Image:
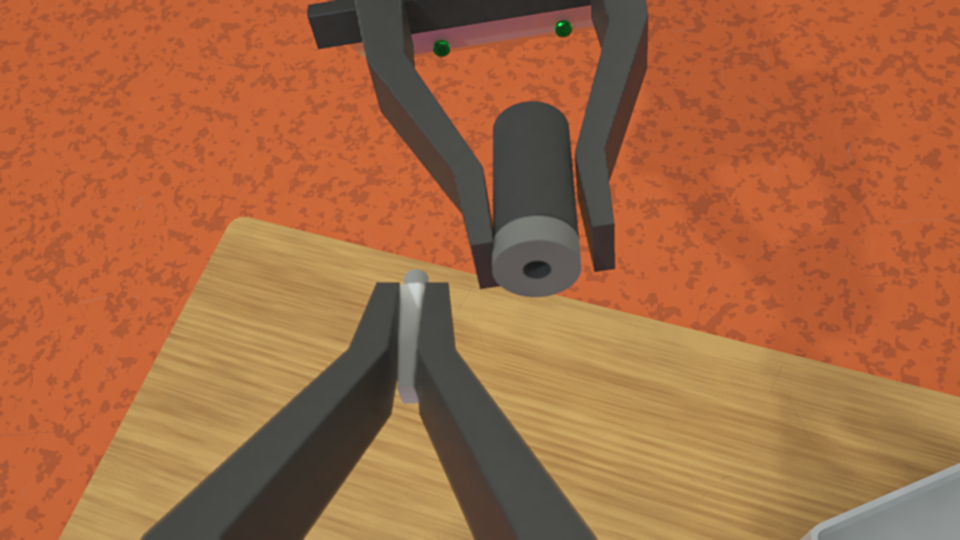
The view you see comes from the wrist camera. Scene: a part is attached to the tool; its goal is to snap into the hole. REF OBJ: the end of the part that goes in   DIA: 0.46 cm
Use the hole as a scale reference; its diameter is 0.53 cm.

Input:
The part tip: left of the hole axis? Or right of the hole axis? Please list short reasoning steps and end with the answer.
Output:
Tip at (416, 276), hole at (536, 269)
Gap along the axis ≈ 1.4 mm
Pushed straight in, it lands at (417, 271)
Its miss has a component of 119.9 px left
Scale that way ≈ 5.3 px/mm
Offset = 119.9 / 5.3 = 22.6 mm
=> left
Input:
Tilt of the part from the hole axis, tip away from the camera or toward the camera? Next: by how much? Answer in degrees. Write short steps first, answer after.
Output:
If it were straight, the part would be seen about 51° from end-on
It's seen about 51° from end-on
Its back end leans 51 - 51 = 0°
=> 0°
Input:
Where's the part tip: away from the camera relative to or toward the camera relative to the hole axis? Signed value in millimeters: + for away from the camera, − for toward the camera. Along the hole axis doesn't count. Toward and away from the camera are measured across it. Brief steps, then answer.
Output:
Tip at (416, 276), hole at (536, 269)
Gap along the axis ≈ 1.4 mm
Pushed straight in, it lands at (417, 271)
Its miss has a component of 2.8 px away from the camera
Scale that way ≈ 3.4 px/mm
Offset = 2.8 / 3.4 = 0.8 mm
=> +0.8
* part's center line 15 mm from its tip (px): (411, 342)
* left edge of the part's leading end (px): (404, 276)
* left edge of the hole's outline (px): (523, 269)
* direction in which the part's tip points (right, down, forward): [0.01, -0.77, 0.64]
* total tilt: 0°
